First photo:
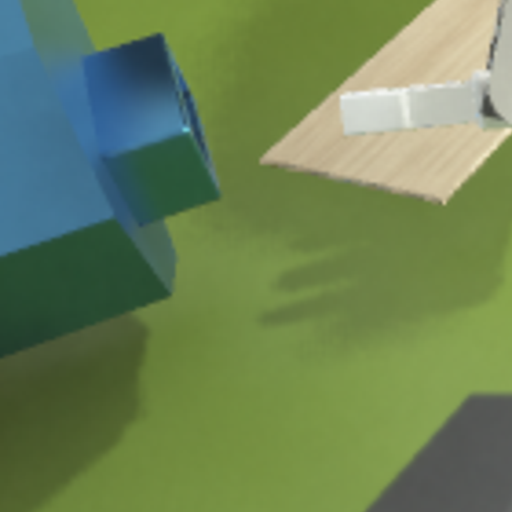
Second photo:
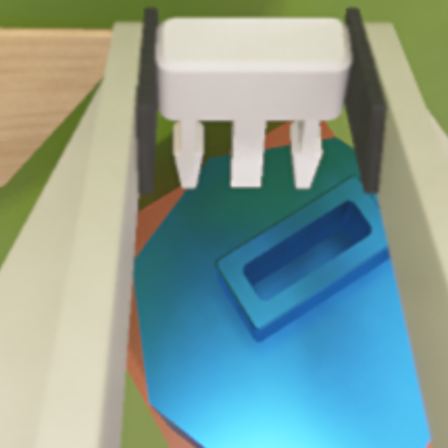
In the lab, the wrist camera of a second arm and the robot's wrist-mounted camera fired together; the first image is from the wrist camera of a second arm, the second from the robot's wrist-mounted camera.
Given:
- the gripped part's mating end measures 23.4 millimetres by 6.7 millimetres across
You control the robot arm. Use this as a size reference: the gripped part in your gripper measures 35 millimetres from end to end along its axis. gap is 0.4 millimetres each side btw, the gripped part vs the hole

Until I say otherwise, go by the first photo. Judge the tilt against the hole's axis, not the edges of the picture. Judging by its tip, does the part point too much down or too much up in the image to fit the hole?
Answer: up
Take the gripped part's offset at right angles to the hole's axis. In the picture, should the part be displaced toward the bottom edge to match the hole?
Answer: No
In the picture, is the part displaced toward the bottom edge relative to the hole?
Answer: Yes
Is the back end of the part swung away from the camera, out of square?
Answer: No
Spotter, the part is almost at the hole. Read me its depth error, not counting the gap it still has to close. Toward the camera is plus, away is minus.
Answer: -10.8 mm
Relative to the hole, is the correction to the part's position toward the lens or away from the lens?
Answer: Toward the lens
